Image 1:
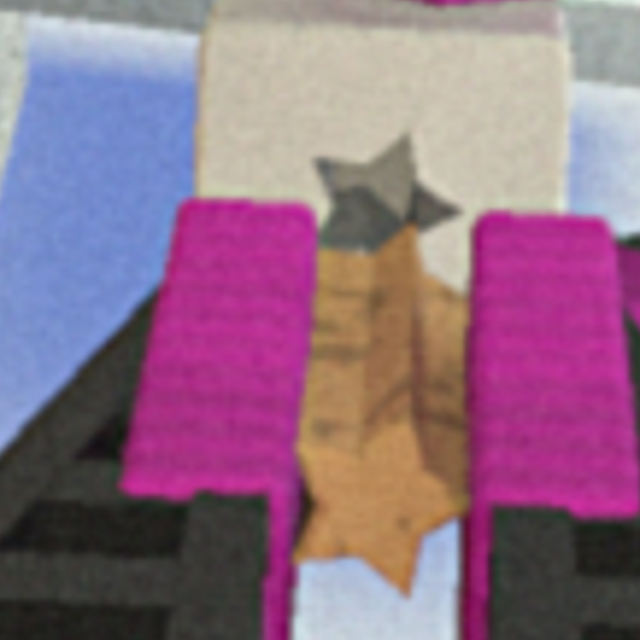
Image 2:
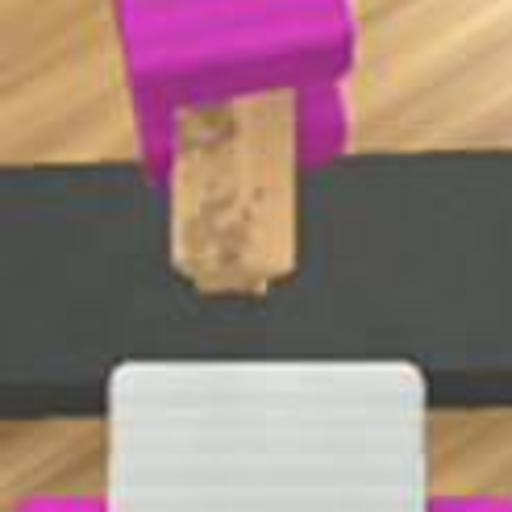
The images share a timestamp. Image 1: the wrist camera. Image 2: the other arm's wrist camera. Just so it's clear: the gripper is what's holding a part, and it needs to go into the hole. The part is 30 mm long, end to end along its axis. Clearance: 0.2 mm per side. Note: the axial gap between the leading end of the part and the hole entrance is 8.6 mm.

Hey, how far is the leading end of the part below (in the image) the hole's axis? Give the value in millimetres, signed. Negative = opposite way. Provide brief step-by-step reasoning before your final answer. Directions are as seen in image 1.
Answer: Tip at (387, 296), hole at (378, 208)
Gap along the axis ≈ 8.6 mm
Pushed straight in, it lands at (389, 250)
Its miss has a component of 42.3 px toward the bottom of the picture
Scale that way ≈ 18.68 px/mm
Offset = 42.3 / 18.68 = 2.3 mm
Answer: +2.3
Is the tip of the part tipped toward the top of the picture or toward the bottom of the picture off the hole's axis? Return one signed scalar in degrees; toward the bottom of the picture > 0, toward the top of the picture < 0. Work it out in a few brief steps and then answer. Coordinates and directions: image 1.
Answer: Tip at (387, 296)
30 mm back along its center line: (376, 505)
If it were straight, that would be at (376, 505)
The difference has a component of 0.0 px toward the bottom of the picture
At about 24.42 px/mm, that's 0.0 / 24.42 = 0.0 mm
Its tail end leans asin(0.0 / 30) = 0° that way
Answer: 0
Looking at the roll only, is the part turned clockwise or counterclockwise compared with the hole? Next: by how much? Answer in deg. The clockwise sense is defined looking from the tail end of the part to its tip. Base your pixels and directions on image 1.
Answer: 2 degrees counterclockwise
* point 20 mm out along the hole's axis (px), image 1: (371, 316)
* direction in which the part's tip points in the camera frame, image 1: [-0.01, -0.15, 0.99]
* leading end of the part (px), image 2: (232, 279)
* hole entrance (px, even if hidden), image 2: (266, 408)
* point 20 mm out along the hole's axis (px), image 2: (266, 125)
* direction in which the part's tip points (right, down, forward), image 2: [0.00, 0.94, -0.34]
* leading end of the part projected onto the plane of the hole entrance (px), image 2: (231, 405)
